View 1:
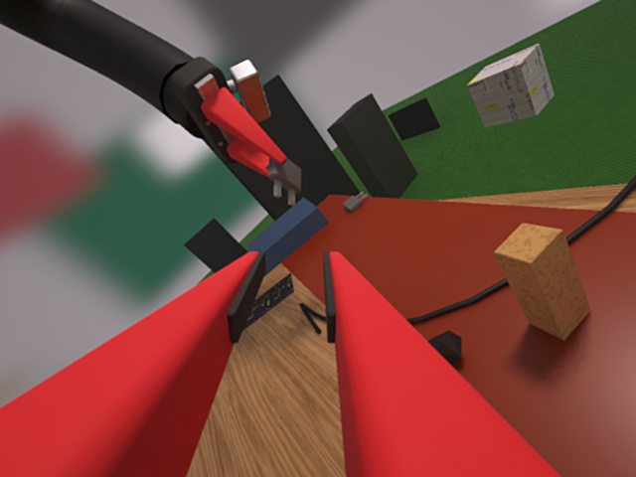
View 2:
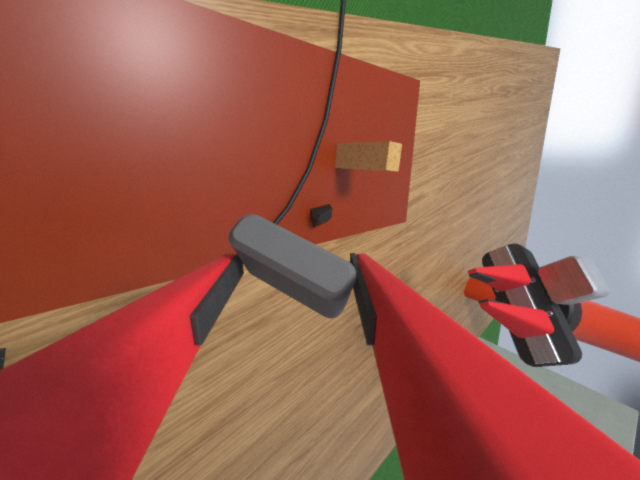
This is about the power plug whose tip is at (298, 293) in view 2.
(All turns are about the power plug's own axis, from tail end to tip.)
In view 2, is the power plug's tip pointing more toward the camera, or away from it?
Away
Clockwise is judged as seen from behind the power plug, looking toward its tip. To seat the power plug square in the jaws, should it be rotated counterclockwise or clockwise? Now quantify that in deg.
Counterclockwise, 29°
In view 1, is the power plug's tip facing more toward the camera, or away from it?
Toward
